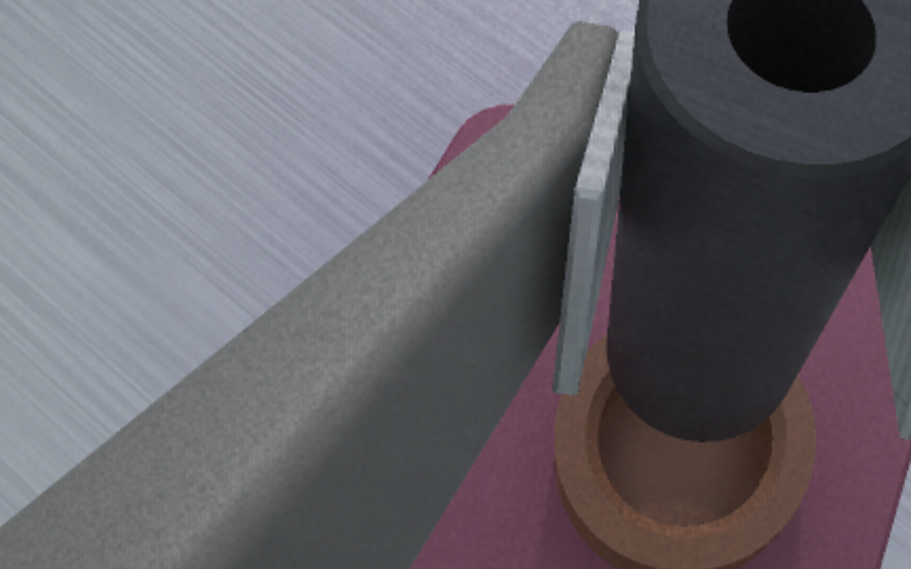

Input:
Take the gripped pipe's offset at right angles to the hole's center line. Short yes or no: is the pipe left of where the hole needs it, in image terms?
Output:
Yes
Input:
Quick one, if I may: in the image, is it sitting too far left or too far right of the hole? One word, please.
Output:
left
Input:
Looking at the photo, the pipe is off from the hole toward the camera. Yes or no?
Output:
No
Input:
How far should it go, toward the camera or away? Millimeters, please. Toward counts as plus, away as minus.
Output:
+4 mm
